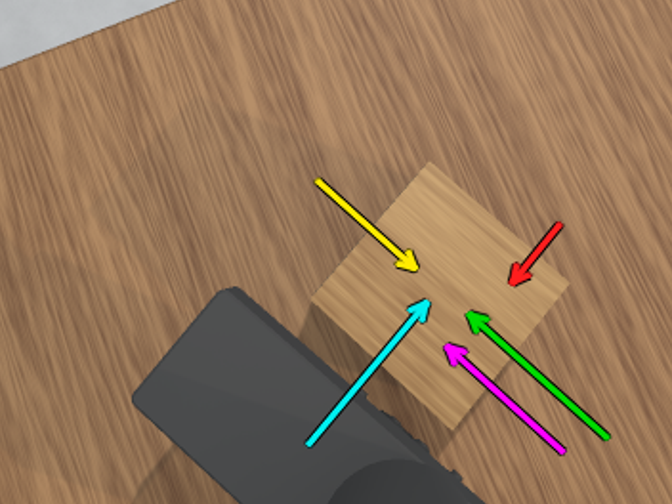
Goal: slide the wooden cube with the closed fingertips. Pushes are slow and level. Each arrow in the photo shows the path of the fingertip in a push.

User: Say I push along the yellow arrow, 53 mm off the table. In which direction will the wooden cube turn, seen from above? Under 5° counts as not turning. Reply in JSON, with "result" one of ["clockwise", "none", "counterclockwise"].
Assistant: {"result": "none"}
